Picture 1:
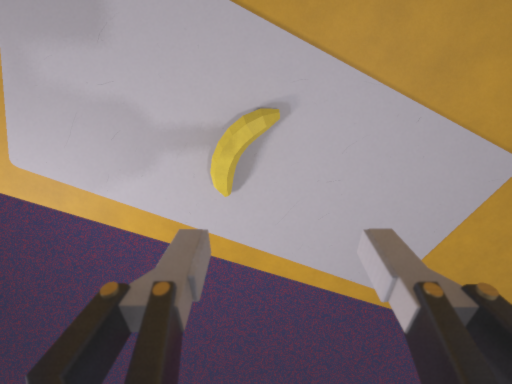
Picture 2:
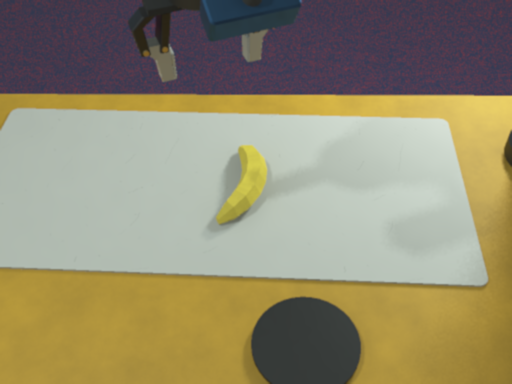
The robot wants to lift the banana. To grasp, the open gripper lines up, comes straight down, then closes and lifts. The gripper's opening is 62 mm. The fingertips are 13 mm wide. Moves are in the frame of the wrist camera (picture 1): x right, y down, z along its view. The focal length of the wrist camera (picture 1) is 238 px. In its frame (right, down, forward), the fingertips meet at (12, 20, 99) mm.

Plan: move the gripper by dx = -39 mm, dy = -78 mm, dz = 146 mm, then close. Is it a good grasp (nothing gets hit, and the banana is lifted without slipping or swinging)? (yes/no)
no

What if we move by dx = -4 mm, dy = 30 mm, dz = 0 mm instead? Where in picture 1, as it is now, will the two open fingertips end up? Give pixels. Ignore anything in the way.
(199, 312) and (348, 312)

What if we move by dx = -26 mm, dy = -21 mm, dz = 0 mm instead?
(147, 189) and (296, 188)
